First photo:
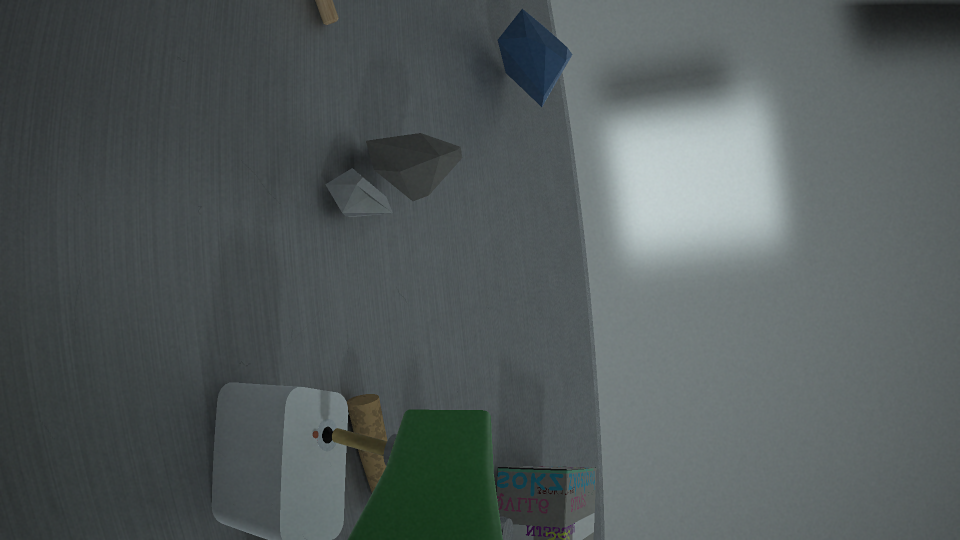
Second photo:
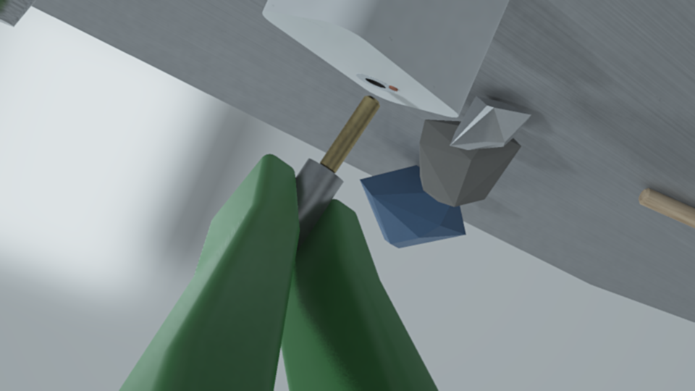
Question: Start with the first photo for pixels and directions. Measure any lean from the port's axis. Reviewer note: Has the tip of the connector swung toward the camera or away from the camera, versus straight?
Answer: The tip has swung 6° toward the camera.
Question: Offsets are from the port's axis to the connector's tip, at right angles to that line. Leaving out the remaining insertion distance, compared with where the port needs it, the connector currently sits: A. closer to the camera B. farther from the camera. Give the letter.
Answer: A
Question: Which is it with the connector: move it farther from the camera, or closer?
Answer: Move it farther from the camera, 1.1 mm.
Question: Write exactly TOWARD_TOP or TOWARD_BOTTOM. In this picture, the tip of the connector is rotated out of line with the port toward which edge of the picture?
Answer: TOWARD_TOP
